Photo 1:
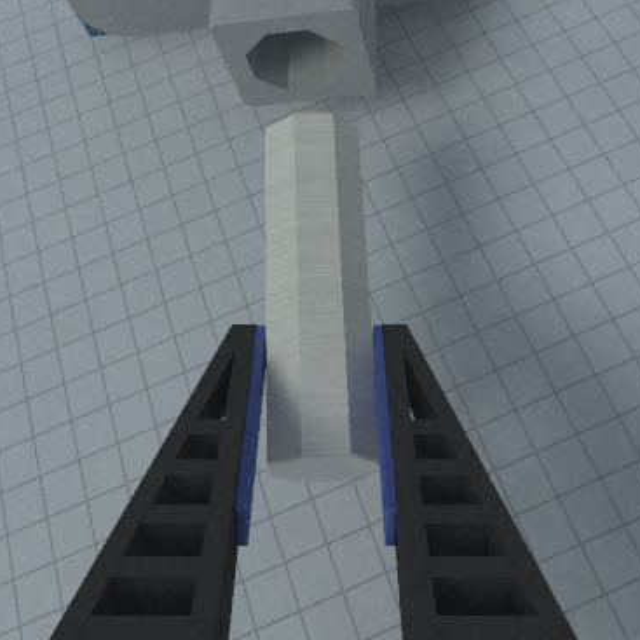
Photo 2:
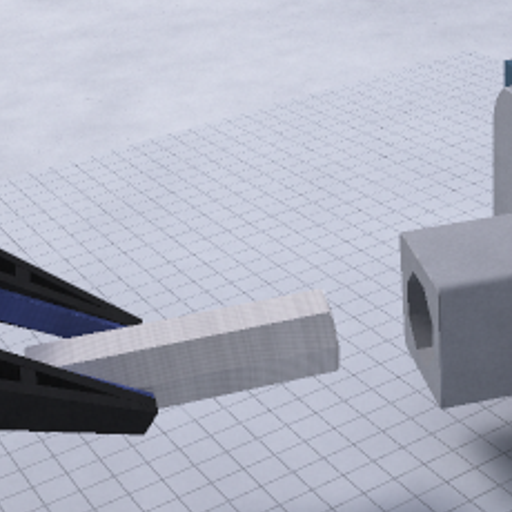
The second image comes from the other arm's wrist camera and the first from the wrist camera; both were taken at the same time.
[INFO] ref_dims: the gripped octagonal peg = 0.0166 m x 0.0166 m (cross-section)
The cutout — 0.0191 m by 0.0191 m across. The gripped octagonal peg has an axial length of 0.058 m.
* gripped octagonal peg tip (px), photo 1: (311, 136)
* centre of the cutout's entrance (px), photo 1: (297, 61)
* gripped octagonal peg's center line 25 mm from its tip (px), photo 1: (315, 263)
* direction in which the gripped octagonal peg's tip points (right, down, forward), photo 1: [-0.04, -0.83, 0.55]
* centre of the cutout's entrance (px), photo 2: (420, 319)
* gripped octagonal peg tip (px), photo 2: (328, 330)
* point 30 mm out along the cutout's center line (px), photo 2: (279, 345)
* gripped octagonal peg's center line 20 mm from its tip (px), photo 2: (231, 350)
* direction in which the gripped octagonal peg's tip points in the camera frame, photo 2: [0.96, -0.22, 0.20]
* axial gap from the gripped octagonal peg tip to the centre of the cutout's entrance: 20 mm
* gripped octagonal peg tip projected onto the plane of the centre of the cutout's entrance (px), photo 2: (424, 312)
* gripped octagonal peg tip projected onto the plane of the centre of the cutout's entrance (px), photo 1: (312, 48)

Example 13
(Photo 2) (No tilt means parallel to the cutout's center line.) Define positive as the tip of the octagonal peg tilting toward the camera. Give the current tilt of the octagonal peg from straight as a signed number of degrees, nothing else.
-2

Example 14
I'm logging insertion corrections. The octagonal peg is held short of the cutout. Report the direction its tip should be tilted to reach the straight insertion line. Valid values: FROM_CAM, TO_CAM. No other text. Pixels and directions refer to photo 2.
TO_CAM

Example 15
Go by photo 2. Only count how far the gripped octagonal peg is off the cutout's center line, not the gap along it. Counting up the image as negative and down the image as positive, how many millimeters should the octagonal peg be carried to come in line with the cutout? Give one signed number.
+1 mm

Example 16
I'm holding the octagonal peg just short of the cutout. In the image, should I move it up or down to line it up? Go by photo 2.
down

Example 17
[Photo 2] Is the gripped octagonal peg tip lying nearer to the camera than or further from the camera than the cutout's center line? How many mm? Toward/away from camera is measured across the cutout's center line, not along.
5 mm nearer

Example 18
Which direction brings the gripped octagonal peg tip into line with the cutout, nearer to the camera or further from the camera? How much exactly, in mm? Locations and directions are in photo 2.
5 mm further

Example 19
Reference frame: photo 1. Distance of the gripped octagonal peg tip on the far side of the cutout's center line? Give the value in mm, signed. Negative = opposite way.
-5

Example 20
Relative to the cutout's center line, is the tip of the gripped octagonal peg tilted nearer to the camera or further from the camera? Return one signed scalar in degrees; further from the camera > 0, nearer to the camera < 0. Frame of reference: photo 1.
0
